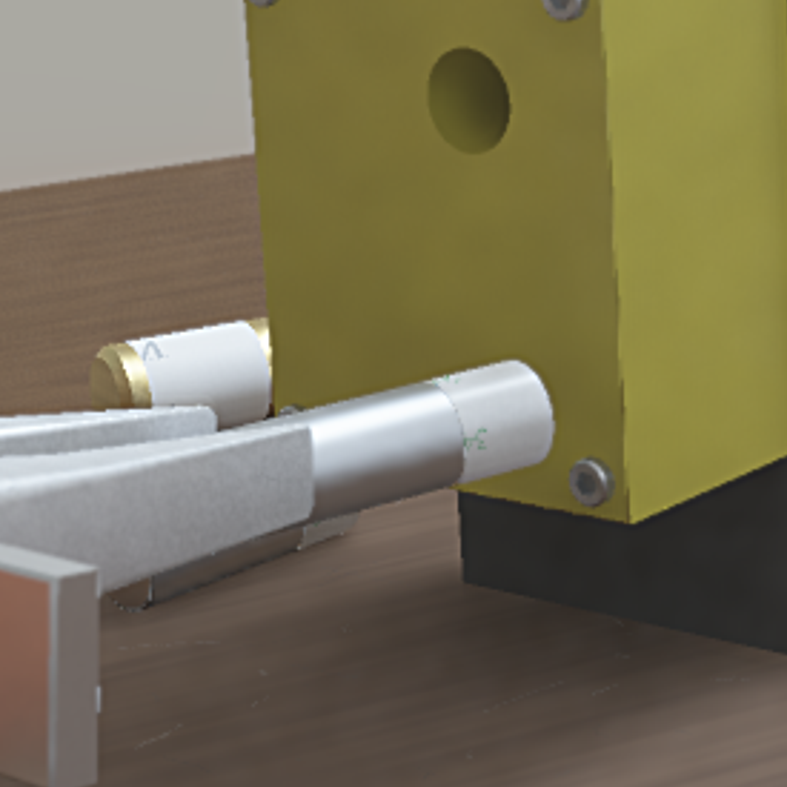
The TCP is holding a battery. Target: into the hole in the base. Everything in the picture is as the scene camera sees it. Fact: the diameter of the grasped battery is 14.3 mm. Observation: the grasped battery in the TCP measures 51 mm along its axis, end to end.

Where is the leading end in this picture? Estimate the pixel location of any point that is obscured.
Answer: [524, 411]

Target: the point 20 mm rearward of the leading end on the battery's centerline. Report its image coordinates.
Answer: [400, 443]

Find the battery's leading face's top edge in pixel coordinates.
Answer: [511, 360]

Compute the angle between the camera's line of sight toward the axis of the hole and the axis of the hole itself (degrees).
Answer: 42

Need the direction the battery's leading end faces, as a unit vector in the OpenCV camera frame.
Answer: [0.84, -0.16, 0.51]

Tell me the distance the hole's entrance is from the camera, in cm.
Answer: 40.1 cm

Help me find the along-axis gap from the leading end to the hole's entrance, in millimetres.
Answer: 11.8

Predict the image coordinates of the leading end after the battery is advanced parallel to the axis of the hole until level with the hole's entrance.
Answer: [577, 391]

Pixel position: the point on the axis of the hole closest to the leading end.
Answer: [412, 114]

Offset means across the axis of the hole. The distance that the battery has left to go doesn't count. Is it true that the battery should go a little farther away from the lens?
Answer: Yes

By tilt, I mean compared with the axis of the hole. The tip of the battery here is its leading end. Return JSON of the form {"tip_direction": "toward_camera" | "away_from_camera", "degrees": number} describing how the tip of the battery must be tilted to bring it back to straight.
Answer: {"tip_direction": "away_from_camera", "degrees": 15}

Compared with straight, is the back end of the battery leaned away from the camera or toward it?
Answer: Away from the camera

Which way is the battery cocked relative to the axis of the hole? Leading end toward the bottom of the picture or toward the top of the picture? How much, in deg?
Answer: 4 degrees down

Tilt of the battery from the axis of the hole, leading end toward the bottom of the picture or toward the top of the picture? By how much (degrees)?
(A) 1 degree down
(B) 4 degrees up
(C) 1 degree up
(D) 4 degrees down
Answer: D
